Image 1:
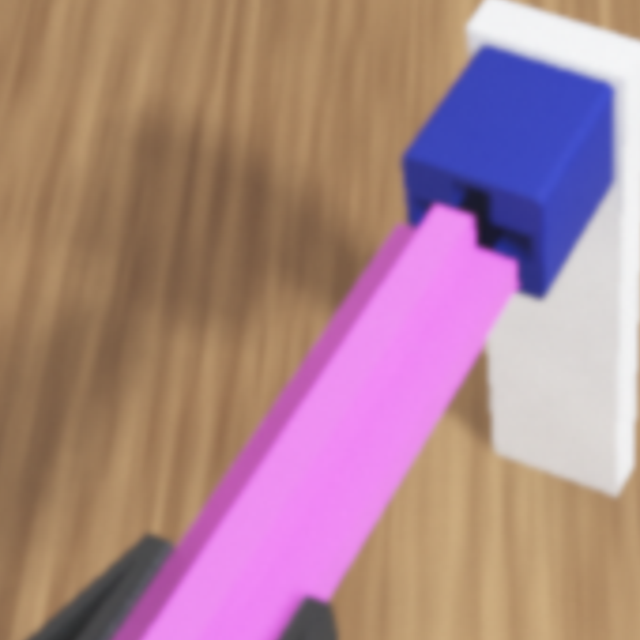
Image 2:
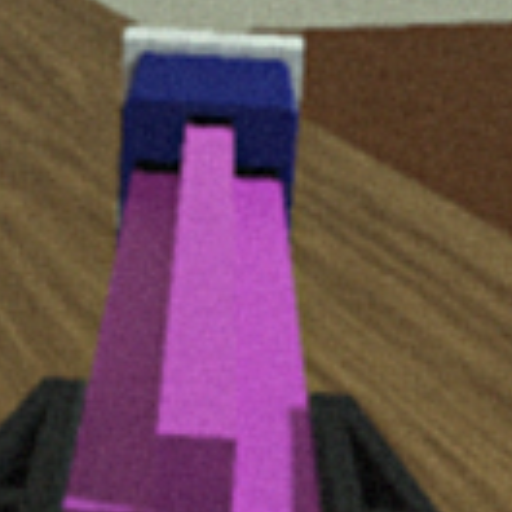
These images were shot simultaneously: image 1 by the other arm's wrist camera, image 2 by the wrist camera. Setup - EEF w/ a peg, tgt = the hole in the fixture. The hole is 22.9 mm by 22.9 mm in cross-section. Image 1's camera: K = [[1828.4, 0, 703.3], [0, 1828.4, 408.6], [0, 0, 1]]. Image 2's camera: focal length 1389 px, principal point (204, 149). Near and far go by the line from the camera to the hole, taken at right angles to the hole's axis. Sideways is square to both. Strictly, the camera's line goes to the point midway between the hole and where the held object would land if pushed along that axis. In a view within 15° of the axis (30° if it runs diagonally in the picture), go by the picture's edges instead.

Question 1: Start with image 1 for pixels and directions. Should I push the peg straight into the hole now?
Yes. It's lined up and straight, so slide it straight in.
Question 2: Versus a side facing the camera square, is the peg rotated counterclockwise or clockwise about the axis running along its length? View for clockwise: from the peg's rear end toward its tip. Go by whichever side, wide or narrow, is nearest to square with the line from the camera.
Counterclockwise
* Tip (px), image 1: (457, 255)
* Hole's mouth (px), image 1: (474, 230)
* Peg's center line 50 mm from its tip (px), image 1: (319, 469)
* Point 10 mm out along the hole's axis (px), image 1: (449, 269)
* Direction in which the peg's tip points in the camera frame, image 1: [0.37, -0.73, 0.57]
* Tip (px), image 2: (205, 198)
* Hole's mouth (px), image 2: (206, 185)
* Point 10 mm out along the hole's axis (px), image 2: (205, 206)
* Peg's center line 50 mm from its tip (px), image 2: (199, 336)
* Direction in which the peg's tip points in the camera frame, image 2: [0.01, -0.29, 0.96]
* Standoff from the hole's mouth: 6.5 mm
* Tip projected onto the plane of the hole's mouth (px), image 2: (206, 185)
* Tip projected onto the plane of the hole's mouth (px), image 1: (473, 230)
